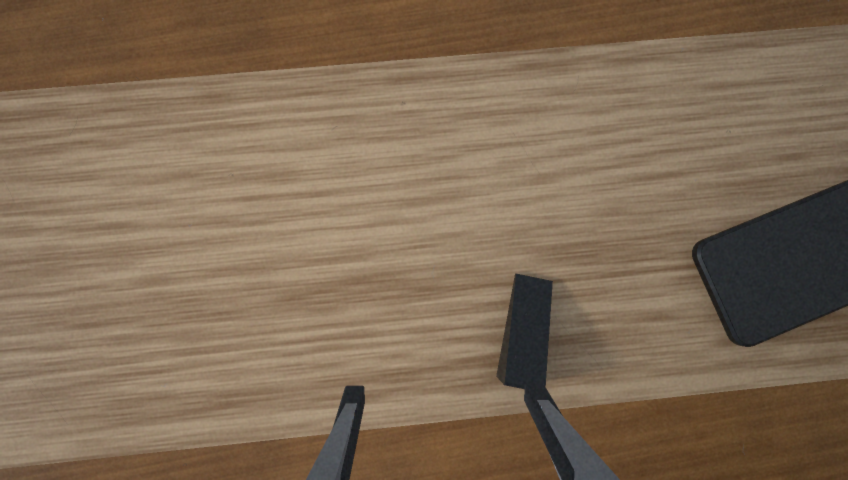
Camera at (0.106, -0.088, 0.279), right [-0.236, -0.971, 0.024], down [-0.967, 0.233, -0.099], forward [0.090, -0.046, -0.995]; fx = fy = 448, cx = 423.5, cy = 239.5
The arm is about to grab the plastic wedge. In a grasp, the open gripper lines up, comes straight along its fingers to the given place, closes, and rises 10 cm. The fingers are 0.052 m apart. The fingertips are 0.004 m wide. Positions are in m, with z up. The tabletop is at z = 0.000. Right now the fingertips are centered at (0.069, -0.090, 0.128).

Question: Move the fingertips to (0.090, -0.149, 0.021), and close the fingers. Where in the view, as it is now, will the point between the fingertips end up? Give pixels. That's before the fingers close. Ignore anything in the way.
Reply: (523, 285)

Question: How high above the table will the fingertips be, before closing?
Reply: 0.021 m

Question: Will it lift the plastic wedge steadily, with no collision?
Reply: No.

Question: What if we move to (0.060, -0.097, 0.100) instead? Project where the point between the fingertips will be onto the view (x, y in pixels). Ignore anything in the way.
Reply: (463, 394)

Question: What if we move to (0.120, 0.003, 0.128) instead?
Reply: (134, 306)

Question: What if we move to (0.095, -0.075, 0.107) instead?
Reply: (386, 321)

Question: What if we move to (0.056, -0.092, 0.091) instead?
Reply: (450, 400)

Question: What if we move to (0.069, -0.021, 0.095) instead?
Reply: (269, 416)

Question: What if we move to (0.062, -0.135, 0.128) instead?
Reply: (582, 379)

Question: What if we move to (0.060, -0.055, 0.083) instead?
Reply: (362, 410)

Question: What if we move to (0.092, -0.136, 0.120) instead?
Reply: (553, 289)
